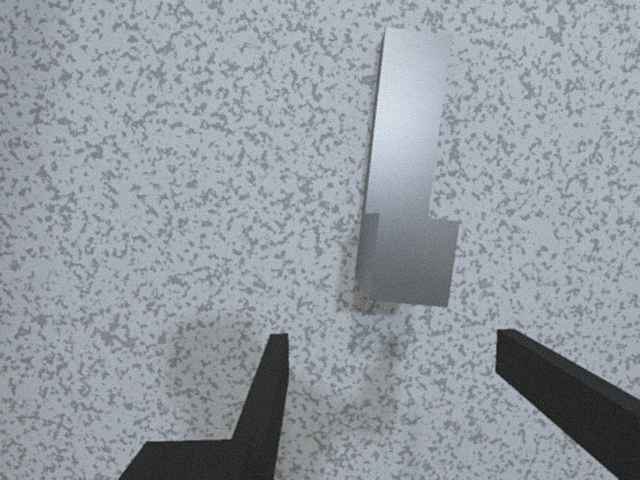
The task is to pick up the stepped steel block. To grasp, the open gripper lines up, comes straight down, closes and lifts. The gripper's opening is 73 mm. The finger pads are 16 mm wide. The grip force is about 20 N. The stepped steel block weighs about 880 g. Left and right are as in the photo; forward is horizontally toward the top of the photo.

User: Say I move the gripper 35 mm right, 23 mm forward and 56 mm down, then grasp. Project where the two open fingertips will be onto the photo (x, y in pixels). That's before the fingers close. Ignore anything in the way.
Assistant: (363, 263) and (495, 261)

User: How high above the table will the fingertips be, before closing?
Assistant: 23 mm

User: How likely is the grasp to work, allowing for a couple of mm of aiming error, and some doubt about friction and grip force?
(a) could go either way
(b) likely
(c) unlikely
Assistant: a

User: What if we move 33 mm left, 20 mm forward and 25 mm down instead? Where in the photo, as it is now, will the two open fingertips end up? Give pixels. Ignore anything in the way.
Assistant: (216, 281) and (385, 278)
